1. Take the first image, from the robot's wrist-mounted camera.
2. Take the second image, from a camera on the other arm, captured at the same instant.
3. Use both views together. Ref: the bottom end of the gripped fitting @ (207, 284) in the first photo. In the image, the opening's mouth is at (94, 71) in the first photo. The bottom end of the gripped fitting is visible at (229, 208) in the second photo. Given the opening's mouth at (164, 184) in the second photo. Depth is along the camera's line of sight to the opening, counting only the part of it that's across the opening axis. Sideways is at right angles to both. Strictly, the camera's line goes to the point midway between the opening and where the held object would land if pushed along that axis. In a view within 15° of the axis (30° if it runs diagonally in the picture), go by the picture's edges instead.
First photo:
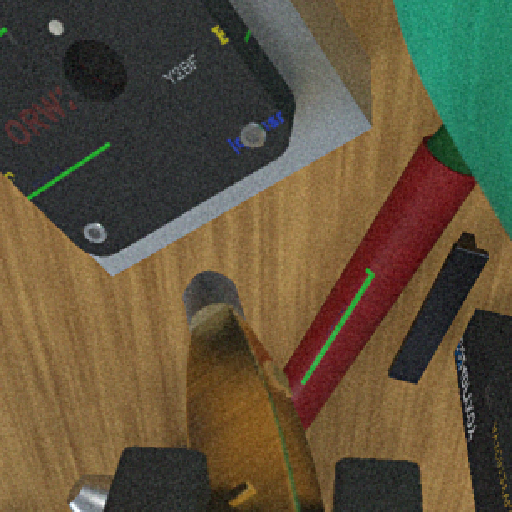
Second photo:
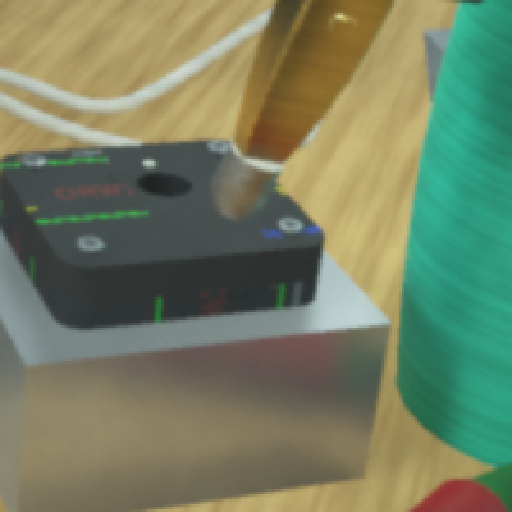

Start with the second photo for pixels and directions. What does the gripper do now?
Swing the gripped fitting's rear end 18° to the left and 4° away from the viewer, pivoting on its leading end. Move the gripped fitting 11 mm to the left and 32 mm away from the viewer. Then push it straight in.
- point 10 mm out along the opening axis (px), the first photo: (73, 99)
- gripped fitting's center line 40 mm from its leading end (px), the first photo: (257, 487)
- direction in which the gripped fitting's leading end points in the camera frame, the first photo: [-0.28, -0.63, 0.72]
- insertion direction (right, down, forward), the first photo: [0.04, -0.64, 0.76]
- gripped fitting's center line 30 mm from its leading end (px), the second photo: (317, 36)
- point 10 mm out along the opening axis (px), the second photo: (169, 128)
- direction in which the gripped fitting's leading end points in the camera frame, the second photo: [-0.39, 0.78, 0.50]
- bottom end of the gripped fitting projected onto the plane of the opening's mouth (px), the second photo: (221, 280)
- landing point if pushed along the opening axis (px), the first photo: (219, 242)
